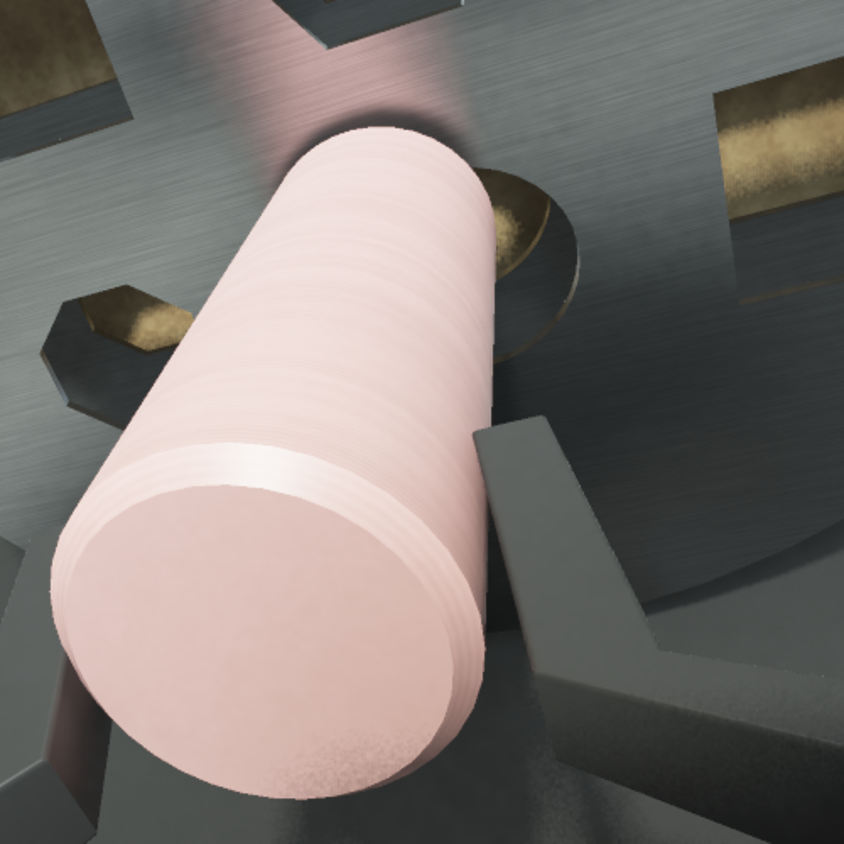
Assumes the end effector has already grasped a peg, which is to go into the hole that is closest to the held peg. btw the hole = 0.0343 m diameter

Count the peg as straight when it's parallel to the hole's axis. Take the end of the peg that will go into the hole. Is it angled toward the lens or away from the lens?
Away from the lens
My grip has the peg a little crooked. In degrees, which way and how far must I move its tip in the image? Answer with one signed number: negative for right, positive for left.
7.1°
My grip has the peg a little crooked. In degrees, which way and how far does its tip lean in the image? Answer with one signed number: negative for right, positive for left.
-7.1°
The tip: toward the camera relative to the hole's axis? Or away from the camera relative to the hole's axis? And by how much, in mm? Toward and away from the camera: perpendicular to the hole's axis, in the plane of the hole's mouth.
11.1 mm toward
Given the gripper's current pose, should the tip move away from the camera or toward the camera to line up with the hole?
Away
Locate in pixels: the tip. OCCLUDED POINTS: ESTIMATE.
(381, 233)
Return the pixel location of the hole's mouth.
(460, 274)
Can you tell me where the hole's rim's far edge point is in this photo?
(474, 368)
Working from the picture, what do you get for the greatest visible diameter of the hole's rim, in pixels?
236
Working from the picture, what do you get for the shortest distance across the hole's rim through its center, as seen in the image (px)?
199
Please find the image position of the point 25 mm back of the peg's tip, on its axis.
(360, 301)
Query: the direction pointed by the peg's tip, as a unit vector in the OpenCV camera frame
[0.25, -0.42, 0.87]
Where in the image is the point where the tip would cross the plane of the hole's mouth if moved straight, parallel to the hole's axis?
(380, 221)
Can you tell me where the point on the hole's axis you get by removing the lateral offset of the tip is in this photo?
(463, 287)
